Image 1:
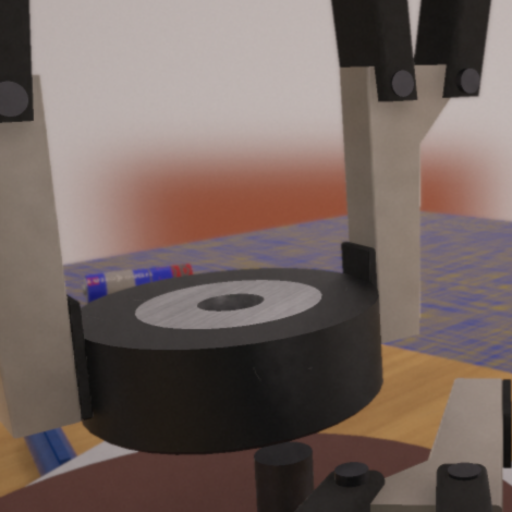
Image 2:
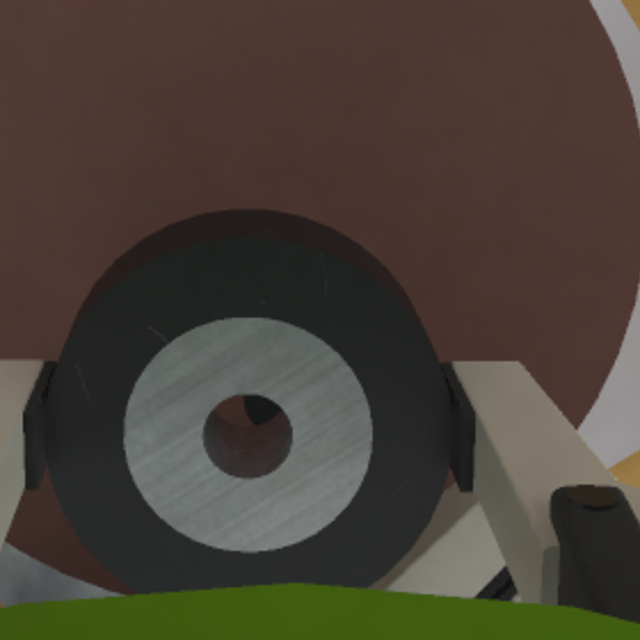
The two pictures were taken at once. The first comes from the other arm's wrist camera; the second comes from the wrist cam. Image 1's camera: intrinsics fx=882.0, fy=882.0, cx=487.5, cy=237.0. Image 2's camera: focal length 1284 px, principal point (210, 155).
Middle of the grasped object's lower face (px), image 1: (238, 393)
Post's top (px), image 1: (283, 453)
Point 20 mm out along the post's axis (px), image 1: (277, 339)
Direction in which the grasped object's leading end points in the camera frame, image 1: [0.02, 0.98, 0.20]
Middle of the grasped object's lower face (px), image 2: (247, 388)
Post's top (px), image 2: (278, 401)
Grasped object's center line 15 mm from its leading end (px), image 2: (247, 433)
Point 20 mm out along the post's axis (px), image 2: (287, 459)
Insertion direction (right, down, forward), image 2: [0.00, -0.18, 0.98]
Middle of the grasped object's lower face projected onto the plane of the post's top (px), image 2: (244, 362)
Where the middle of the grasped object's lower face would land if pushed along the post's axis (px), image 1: (242, 450)
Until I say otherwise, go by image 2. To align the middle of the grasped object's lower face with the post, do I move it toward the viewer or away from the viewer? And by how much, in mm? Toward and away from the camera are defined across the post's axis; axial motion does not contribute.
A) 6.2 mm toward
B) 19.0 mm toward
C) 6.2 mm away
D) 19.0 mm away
C
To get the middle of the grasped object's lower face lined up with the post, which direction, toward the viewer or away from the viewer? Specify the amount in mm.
Away, 6.2 mm
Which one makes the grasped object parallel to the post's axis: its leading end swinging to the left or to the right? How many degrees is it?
Left, 1 degree
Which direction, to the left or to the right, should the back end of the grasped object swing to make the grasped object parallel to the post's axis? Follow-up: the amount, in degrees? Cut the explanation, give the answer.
Right, 1 degree
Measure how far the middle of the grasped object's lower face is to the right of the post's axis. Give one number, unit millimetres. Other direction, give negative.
-4.0
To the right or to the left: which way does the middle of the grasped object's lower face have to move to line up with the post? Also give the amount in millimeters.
Right, 4.0 mm
